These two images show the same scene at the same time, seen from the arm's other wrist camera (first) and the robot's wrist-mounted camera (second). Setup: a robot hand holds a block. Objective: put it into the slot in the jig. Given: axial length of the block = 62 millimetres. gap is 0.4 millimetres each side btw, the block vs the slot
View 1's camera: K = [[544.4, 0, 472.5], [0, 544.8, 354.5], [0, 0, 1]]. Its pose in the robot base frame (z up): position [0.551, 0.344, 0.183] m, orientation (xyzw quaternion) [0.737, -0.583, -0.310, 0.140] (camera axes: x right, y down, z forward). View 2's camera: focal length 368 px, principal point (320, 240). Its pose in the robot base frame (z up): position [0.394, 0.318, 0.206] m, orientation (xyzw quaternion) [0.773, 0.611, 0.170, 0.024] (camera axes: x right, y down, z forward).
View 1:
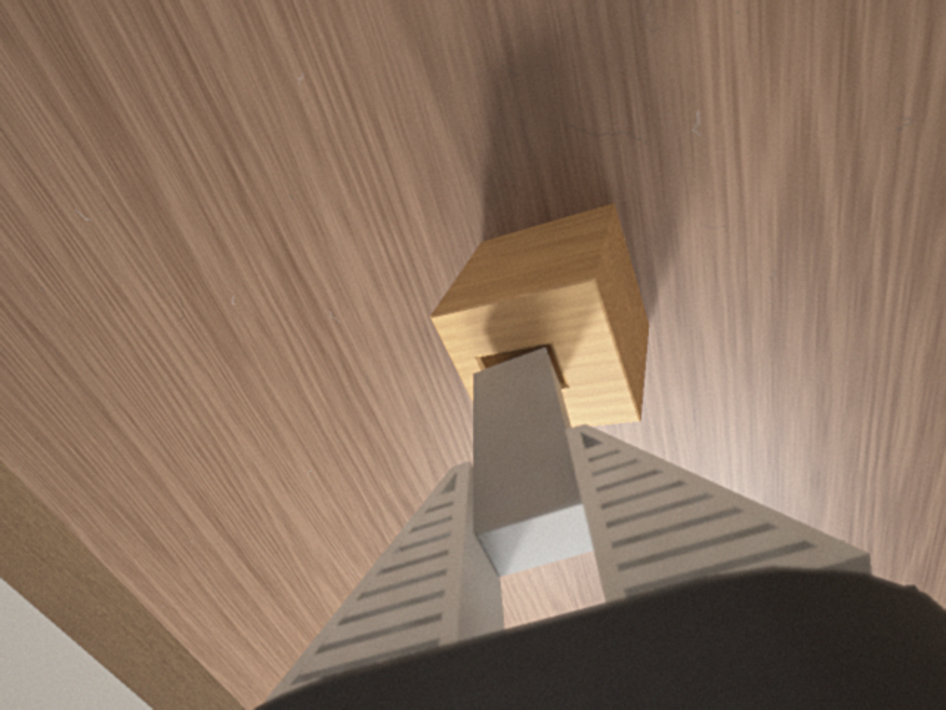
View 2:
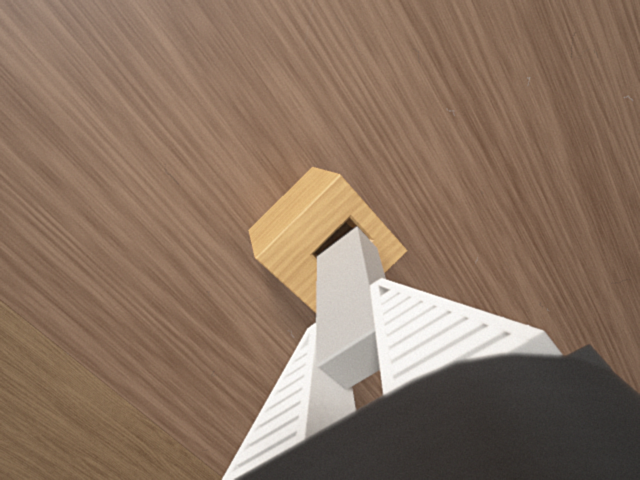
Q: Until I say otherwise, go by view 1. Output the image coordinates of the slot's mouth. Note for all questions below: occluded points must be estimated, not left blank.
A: (521, 371)
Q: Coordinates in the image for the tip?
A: (516, 378)
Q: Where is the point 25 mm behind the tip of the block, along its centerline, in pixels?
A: (523, 428)
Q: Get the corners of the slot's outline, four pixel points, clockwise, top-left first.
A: (478, 358), (549, 345), (565, 385), (496, 395)
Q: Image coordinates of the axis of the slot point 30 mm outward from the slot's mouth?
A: (495, 440)
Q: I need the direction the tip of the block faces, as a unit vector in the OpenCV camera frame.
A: [0.00, -0.47, 0.88]
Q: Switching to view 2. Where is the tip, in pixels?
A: (346, 251)
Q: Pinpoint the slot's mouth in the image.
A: (342, 247)
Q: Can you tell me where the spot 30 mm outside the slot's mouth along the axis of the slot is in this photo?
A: (365, 269)
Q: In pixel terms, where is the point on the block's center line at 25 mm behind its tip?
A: (351, 285)
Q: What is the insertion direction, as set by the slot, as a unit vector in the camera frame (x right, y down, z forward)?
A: [-0.23, -0.24, 0.94]
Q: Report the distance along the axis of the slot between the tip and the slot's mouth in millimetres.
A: 5 mm
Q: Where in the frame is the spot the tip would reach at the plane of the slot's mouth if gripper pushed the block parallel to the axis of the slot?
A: (343, 248)
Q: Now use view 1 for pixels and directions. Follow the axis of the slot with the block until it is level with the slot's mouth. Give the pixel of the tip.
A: (520, 369)
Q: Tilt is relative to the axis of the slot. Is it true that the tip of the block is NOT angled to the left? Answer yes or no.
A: no
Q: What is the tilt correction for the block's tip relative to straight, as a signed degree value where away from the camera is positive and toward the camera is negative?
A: -13°
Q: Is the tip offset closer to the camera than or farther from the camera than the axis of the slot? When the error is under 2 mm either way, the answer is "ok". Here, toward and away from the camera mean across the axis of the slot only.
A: ok
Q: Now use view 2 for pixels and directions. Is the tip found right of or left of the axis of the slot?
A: right
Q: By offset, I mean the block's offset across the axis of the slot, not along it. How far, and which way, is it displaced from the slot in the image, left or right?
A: 1 mm right
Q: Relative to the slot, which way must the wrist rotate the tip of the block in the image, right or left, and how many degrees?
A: Left, 13 degrees
